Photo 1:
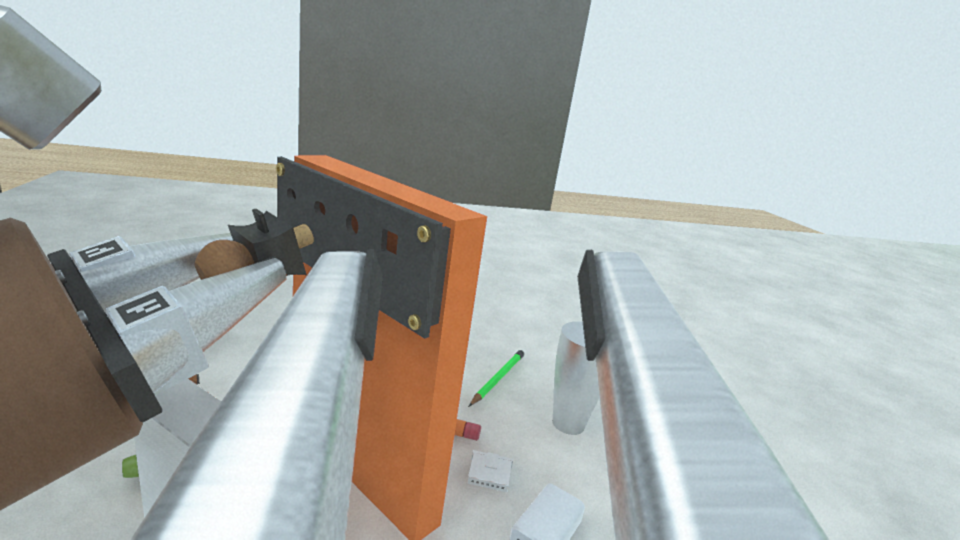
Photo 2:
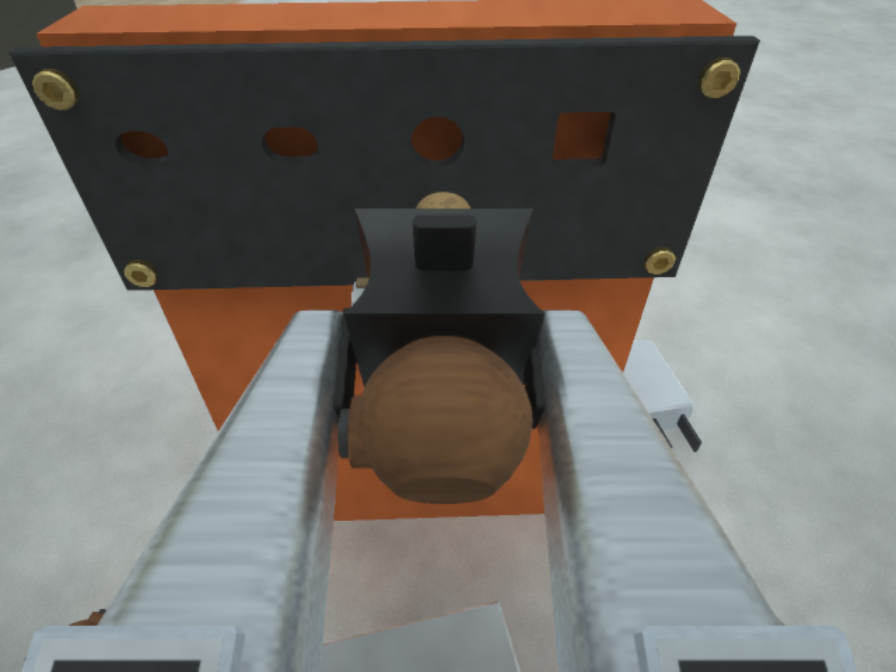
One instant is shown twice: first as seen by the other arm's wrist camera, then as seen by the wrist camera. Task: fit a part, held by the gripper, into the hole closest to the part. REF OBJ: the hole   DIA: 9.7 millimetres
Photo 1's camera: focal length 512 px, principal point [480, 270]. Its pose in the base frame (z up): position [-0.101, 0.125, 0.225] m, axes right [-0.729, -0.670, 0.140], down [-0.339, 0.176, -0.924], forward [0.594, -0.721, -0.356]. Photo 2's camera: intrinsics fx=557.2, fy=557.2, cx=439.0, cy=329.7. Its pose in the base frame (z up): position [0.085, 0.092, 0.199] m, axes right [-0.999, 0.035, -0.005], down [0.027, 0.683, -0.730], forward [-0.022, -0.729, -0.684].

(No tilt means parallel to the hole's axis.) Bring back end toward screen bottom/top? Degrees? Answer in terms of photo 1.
Toward screen top, 14°
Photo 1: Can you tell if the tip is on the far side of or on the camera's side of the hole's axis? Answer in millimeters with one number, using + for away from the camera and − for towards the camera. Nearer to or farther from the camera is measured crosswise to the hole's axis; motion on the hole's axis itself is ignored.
0
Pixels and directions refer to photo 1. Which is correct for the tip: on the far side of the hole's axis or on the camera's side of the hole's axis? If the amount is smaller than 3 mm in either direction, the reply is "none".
none
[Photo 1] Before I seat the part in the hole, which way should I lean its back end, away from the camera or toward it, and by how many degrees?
Toward the camera, by 8 degrees.
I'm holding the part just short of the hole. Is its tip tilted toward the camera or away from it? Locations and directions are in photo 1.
Toward the camera.
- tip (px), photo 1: [308, 233]
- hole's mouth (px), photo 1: [352, 224]
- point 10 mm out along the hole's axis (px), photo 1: [332, 227]
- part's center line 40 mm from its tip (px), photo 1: [210, 273]
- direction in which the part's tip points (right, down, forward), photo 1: [0.71, -0.41, 0.57]
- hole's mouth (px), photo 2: [437, 142]
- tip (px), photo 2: [443, 211]
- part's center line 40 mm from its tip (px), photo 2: [444, 465]
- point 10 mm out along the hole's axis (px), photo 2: [439, 168]
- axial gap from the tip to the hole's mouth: 21 mm
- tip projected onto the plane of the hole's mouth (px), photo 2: [438, 149]
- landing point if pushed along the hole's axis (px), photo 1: [352, 227]
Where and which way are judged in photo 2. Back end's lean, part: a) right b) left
b
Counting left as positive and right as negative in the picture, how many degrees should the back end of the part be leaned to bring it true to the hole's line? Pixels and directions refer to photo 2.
-3°
